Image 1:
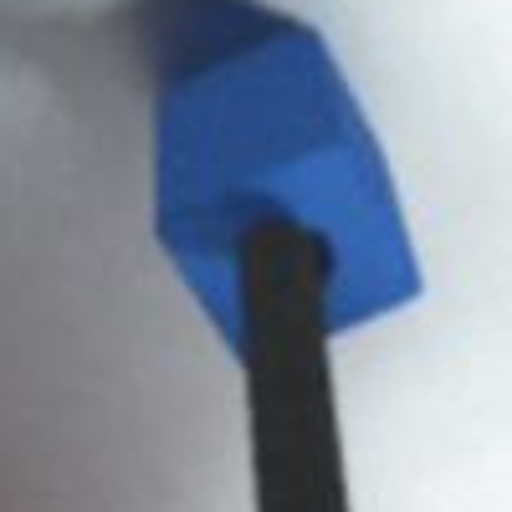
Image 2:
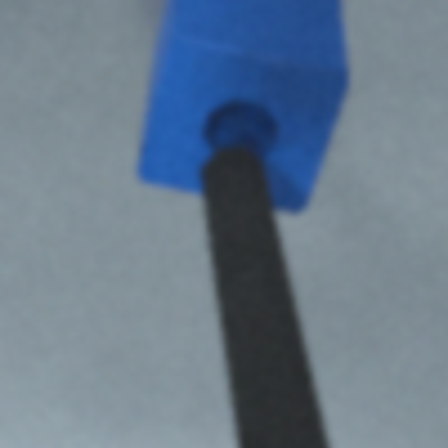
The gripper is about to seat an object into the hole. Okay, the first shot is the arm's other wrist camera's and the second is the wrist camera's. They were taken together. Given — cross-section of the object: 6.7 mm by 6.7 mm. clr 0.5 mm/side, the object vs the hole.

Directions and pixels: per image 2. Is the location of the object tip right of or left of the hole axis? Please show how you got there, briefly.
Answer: Tip at (232, 175), hole at (240, 132)
Gap along the axis ≈ 2.6 mm
Pushed straight in, it lands at (232, 160)
Its miss has a component of 6.8 px left
Scale that way ≈ 9.53 px/mm
Offset = 6.8 / 9.53 = 0.7 mm
Final answer: left

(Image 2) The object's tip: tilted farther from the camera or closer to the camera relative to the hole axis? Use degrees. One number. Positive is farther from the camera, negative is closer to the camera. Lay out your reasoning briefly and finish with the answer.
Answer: Tip at (232, 175)
30 mm back along its center line: (264, 349)
If it were straight, that would be at (225, 382)
The difference has a component of 30.9 px closer to the camera
At about 8.2 px/mm, that's 30.9 / 8.2 = 3.8 mm
Its back end leans asin(3.8 / 30) = 7° that way, so its tip points farther from the camera
Final answer: 7

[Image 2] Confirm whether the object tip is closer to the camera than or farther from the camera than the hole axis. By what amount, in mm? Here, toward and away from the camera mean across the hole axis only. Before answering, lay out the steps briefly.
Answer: Image 2: tip at (232, 175), hole at (240, 132)
Image 1: tip at (274, 247), hole at (292, 263)
Let g be the gap along the axis, d the offset away from image 2's camera, and s the offset to the right in image 2
s ≈ -0.7 mm
In image 2 it looks 4.5 mm out along the axis: 0.57 g + 0.82 d = 4.5
In image 1 it looks -1.6 mm out along the axis: 0.54 g - 0.72 d + 0.44 s = -1.6
Solving: g = 2.6 mm, d = 3.7 mm
Final answer: 3.7 mm farther

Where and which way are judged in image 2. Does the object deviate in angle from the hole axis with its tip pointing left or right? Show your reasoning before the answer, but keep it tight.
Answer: Tip at (232, 175)
30 mm back along its center line: (264, 349)
If it were straight, that would be at (225, 382)
The difference has a component of 37.4 px right
At about 11.81 px/mm, that's 37.4 / 11.81 = 3.2 mm
Its back end leans asin(3.2 / 30) = 6° that way, so its tip points left
Final answer: left
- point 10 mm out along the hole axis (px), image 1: (302, 326)
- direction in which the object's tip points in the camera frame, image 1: [-0.09, -0.58, 0.81]
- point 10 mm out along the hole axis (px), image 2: (238, 190)
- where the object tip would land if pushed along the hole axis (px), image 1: (272, 232)

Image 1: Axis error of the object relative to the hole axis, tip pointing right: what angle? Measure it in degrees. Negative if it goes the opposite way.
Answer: 1

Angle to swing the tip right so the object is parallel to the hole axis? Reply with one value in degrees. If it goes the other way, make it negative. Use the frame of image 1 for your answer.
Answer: -1
